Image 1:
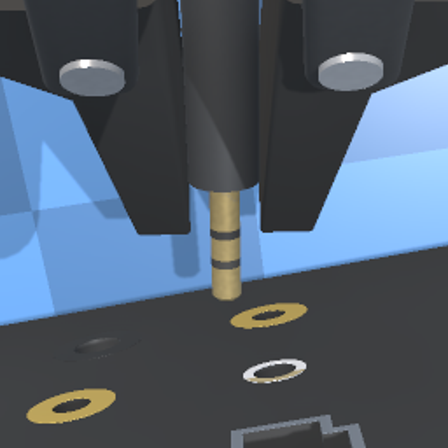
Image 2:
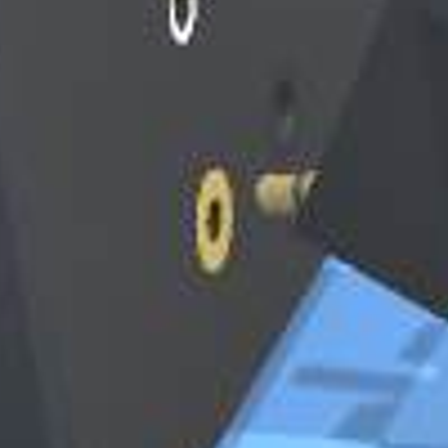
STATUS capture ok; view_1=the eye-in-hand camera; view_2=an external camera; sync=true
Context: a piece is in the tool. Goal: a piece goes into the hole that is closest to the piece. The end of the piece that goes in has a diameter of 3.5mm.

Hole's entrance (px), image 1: (268, 315)
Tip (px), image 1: (226, 297)
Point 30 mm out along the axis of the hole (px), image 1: (224, 46)
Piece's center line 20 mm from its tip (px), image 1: (222, 124)
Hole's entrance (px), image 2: (214, 220)
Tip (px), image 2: (262, 194)
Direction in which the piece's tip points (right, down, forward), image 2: [-0.96, 0.04, 0.29]
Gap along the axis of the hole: 3.2 mm
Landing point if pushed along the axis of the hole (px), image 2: (229, 192)
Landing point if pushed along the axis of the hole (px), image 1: (231, 322)
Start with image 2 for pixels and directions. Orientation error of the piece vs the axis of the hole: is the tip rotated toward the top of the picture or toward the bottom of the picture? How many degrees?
Down, 4°
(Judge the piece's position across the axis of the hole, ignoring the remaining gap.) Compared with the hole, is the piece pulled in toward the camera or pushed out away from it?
Pushed out
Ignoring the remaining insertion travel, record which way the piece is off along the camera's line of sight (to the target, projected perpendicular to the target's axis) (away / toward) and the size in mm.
Away, 3.8 mm
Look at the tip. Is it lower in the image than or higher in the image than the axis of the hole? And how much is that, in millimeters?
Higher, 2.6 mm
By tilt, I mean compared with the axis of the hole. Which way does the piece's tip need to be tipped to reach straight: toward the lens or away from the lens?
Toward the lens, by 13°.
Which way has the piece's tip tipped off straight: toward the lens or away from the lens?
Away from the lens, by 13°.
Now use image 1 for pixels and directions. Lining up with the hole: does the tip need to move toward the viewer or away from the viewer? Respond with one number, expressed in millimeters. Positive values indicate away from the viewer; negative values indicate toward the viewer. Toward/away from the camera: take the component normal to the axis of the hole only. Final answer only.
0.2
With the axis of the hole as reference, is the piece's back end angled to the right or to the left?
Right
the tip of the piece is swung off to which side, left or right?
left
